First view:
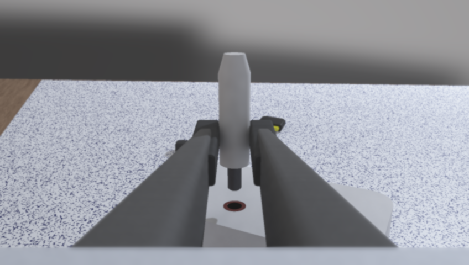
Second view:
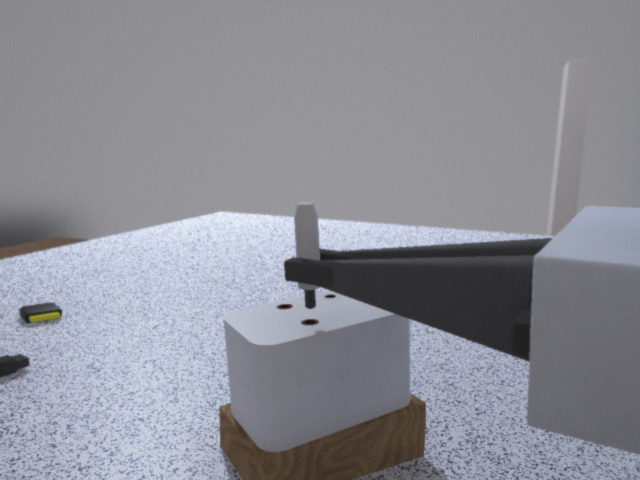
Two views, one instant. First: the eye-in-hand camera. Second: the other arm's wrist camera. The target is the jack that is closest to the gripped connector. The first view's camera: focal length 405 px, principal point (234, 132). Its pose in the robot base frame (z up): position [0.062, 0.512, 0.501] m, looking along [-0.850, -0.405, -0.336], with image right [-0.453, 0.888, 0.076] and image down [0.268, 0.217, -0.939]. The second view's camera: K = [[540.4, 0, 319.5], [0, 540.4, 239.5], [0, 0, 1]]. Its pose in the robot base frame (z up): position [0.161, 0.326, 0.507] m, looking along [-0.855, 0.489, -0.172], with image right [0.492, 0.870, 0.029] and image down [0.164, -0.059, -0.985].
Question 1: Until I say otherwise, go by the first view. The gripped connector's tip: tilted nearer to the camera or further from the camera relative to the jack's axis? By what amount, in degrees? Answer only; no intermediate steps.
0°
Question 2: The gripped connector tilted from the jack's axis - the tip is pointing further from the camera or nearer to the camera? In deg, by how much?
0°
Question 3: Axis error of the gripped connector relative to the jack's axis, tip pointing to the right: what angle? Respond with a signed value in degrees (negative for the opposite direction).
0
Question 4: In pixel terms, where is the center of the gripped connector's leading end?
(234, 188)
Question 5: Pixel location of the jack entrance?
(234, 206)
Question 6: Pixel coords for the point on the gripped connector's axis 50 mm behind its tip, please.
(234, 60)
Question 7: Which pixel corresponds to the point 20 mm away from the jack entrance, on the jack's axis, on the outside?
(234, 159)
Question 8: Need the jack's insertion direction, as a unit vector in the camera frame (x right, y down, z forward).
[0.00, 0.95, 0.30]
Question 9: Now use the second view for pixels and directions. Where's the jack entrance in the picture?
(309, 322)
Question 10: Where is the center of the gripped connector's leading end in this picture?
(310, 307)
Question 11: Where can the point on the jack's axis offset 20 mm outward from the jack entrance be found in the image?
(308, 284)
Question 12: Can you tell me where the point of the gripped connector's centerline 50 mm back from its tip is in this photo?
(305, 208)
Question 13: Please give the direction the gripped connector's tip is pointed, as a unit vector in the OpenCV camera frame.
[0.05, 0.98, 0.21]
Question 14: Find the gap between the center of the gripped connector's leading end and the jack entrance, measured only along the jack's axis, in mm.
8 mm
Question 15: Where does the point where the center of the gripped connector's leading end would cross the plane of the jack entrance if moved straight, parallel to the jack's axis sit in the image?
(311, 322)
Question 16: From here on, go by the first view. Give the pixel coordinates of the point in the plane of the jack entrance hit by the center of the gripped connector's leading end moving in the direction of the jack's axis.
(234, 207)
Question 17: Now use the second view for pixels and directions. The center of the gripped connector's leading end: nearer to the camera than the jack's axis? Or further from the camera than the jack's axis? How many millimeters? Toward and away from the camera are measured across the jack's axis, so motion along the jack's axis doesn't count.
Nearer, 1 mm
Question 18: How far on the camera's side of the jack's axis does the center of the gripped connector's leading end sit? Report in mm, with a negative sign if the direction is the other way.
1
